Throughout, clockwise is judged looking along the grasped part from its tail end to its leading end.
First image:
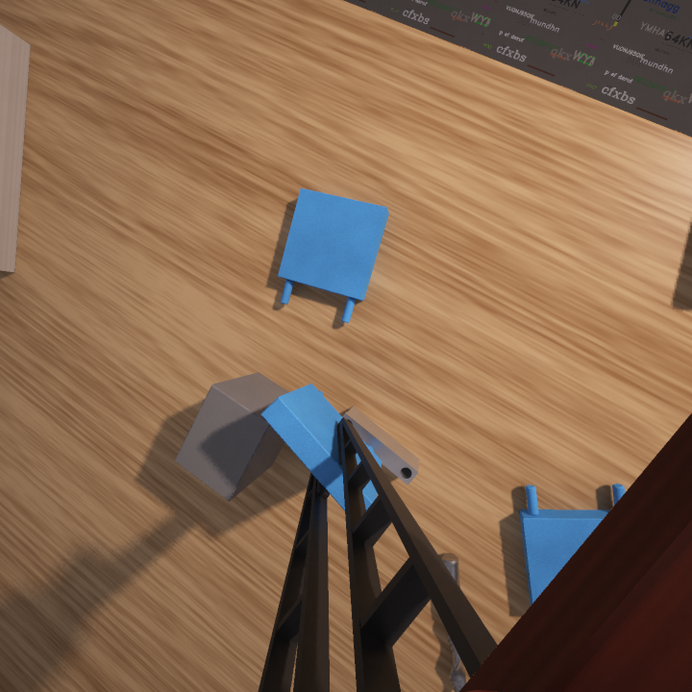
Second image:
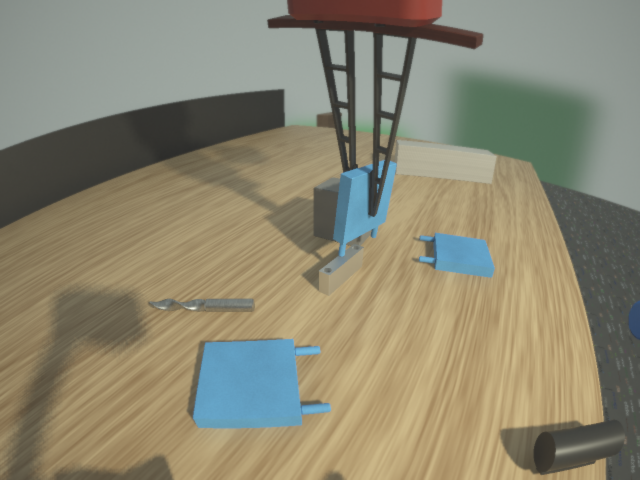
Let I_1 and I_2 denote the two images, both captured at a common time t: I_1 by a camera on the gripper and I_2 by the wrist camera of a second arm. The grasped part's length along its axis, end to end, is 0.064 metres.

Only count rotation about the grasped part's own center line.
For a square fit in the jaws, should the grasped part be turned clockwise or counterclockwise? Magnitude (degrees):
10° counterclockwise
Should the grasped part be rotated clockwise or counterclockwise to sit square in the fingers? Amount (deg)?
10° counterclockwise
